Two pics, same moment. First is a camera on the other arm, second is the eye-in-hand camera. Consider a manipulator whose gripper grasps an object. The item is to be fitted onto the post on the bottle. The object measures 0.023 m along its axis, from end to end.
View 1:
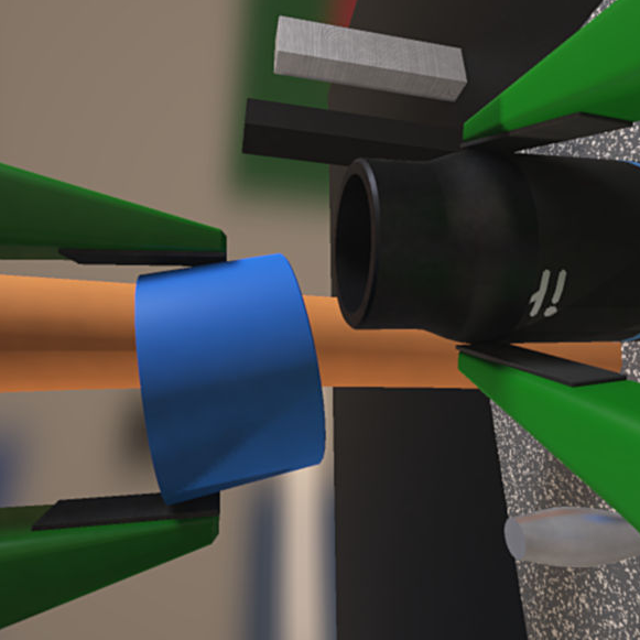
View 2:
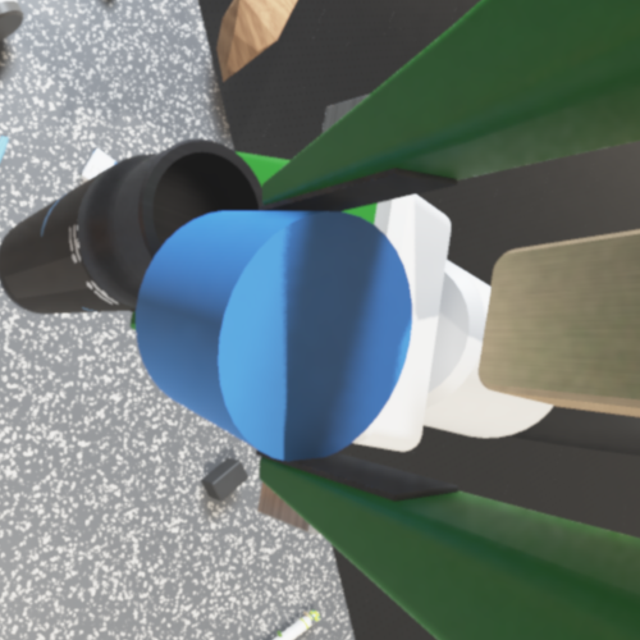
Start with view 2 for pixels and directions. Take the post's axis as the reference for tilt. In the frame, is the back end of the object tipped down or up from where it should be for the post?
down
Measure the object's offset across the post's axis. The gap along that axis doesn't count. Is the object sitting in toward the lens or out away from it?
in
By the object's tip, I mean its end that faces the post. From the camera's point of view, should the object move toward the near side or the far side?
Toward the far side.
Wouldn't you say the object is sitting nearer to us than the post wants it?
Yes
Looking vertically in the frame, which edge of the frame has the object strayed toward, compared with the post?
The bottom edge
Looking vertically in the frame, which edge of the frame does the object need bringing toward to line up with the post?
The top edge
